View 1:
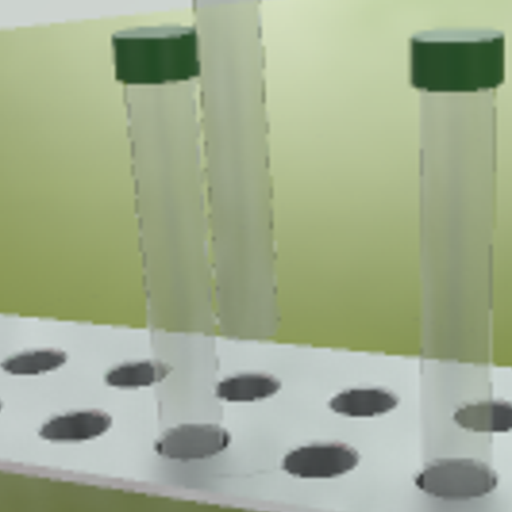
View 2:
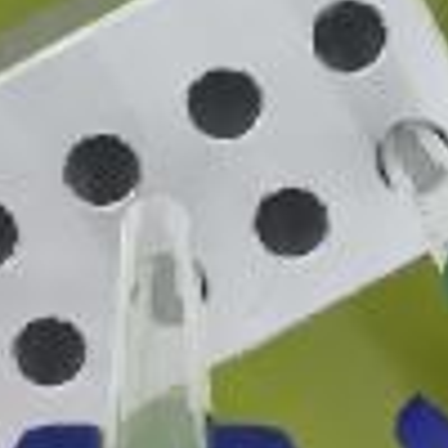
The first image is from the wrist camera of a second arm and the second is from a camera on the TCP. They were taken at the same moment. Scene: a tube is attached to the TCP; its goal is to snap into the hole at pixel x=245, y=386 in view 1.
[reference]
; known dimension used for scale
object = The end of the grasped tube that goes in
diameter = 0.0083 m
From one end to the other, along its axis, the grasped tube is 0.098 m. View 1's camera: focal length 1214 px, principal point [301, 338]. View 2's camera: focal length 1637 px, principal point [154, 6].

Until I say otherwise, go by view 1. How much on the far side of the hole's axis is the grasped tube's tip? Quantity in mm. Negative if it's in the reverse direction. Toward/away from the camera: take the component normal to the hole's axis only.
-8
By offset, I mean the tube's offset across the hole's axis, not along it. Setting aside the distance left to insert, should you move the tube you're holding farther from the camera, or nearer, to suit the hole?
Farther
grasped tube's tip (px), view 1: [249, 331]
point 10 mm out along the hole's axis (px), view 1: [241, 323]
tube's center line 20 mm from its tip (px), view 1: [239, 192]
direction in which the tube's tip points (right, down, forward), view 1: [0.05, 0.92, 0.39]
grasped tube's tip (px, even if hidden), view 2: [155, 225]
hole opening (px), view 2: [101, 171]
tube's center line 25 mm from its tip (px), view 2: [155, 290]
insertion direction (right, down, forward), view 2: [0.00, -0.15, 0.99]
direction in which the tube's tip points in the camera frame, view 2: [0.00, -0.15, 0.99]
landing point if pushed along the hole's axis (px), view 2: [155, 199]
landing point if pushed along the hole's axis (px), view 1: [254, 408]
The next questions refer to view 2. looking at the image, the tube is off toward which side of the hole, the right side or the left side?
the right side
